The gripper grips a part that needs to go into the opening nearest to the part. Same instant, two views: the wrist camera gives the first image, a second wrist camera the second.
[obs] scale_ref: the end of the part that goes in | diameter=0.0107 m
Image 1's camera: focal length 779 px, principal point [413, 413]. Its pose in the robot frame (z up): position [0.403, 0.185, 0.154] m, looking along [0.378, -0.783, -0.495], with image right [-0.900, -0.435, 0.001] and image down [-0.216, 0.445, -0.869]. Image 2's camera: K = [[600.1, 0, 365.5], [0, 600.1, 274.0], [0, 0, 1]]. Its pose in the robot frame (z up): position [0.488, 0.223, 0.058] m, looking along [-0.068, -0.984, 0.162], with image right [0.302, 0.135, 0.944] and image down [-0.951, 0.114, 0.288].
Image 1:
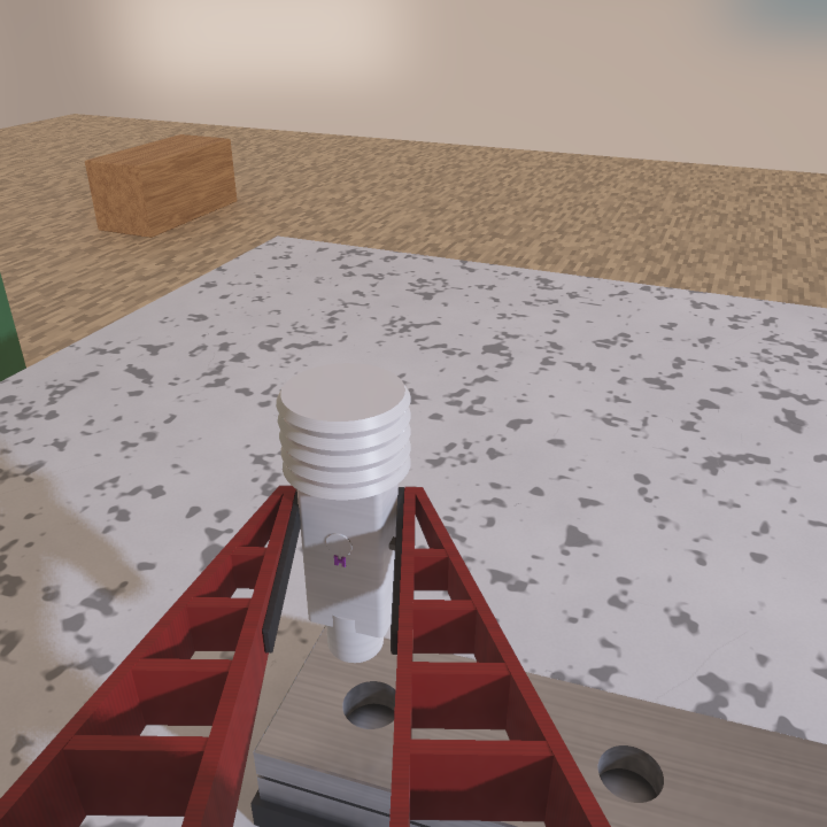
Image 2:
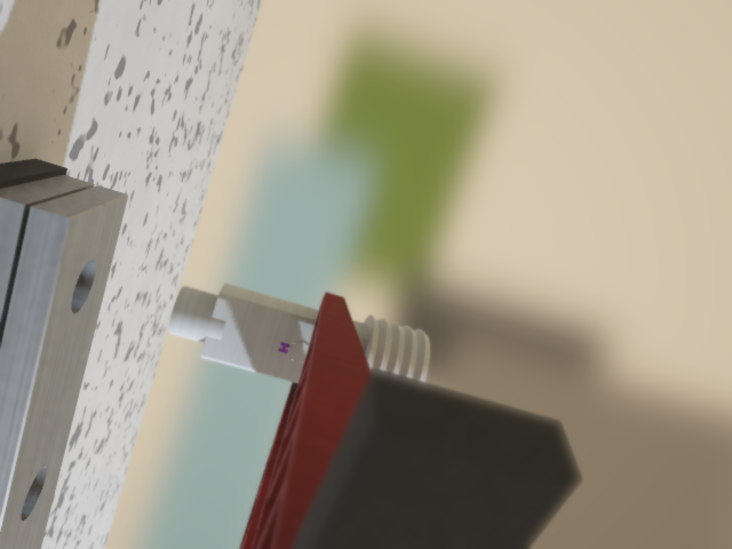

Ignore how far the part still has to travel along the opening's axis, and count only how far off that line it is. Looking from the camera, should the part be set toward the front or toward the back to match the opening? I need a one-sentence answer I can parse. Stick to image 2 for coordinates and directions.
It should be set toward the back.
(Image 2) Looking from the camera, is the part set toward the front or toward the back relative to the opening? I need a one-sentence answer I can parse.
It is set toward the front.
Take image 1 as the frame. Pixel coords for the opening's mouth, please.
[372, 704]
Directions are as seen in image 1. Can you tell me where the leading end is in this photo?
[355, 642]
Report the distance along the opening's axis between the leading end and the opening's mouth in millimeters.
19.9 mm
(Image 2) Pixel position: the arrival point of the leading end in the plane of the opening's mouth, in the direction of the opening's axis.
[80, 282]
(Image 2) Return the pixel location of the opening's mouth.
[83, 286]
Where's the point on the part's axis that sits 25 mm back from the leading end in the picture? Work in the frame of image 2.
[288, 340]
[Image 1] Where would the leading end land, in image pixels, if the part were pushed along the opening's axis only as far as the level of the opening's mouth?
[359, 713]
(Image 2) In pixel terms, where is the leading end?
[175, 308]
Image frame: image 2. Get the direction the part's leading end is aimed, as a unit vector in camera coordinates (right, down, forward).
[-0.94, -0.29, -0.16]
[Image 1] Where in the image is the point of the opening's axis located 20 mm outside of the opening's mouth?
[369, 633]
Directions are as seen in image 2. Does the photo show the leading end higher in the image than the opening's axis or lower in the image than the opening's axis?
Higher
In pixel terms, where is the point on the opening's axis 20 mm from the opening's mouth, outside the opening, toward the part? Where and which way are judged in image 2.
[176, 312]
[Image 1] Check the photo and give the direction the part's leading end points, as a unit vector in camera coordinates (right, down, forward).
[0.00, 0.87, 0.49]
